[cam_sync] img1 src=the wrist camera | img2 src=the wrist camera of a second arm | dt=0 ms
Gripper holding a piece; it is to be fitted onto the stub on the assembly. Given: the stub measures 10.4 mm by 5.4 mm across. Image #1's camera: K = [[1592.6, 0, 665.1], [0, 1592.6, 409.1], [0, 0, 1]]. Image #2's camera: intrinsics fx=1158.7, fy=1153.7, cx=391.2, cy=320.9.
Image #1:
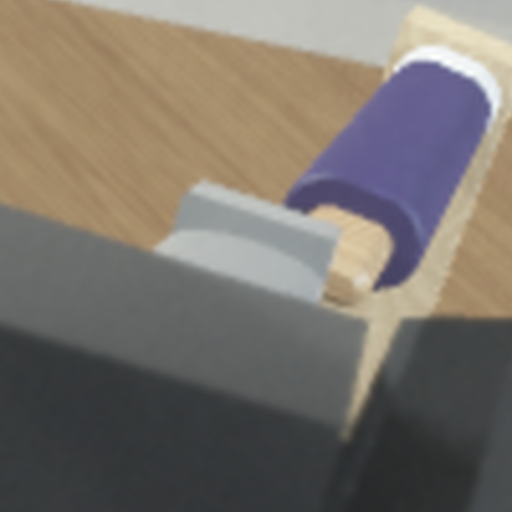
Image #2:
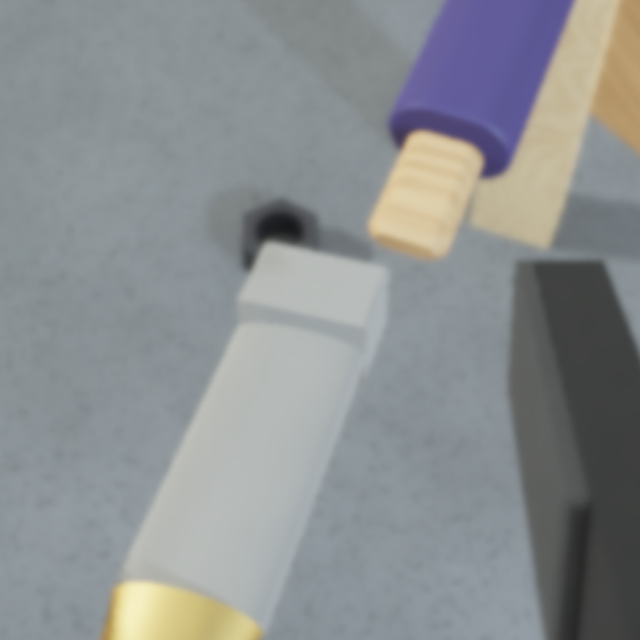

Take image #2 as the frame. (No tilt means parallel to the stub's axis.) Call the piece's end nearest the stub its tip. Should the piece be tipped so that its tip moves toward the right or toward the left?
Its tip should move toward the right.
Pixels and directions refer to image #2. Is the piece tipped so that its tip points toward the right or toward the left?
Its tip points toward the left.
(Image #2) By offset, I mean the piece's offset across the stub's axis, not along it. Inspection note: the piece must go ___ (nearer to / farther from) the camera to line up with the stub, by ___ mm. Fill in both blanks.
Farther from, 3.6 mm
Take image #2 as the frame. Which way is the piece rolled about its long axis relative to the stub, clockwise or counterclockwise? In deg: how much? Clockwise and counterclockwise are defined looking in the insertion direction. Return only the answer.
counterclockwise, 3°
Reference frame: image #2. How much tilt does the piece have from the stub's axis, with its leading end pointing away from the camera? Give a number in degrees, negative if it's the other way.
11
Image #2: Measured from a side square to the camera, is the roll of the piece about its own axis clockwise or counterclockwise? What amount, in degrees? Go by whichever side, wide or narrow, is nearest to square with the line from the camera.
counterclockwise, 15°
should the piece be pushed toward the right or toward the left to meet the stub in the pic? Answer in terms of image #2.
toward the right
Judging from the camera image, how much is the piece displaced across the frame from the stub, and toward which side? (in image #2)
6.7 mm toward the left
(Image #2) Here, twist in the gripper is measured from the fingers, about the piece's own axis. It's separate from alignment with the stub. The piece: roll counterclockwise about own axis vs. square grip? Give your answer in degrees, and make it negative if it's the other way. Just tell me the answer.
-19
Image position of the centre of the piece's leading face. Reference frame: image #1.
(258, 248)
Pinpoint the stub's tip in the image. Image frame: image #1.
(321, 278)
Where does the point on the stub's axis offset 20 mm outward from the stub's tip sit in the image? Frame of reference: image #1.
(279, 341)
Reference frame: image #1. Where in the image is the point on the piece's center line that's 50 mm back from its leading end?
(180, 354)
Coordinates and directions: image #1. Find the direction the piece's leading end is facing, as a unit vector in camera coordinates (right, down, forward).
[-0.14, -0.24, 0.96]
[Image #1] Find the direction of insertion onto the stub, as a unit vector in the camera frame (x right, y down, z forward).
[0.00, -0.38, 0.93]
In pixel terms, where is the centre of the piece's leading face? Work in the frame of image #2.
(327, 282)
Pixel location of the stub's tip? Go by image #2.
(404, 246)
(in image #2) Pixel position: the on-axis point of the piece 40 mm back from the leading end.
(204, 573)
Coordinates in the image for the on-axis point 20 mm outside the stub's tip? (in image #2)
(347, 377)
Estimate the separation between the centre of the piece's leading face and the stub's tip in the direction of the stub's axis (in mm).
11.6 mm
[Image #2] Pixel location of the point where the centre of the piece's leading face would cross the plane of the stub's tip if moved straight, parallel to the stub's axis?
(361, 209)
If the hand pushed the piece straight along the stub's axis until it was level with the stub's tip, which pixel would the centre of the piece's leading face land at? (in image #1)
(284, 218)
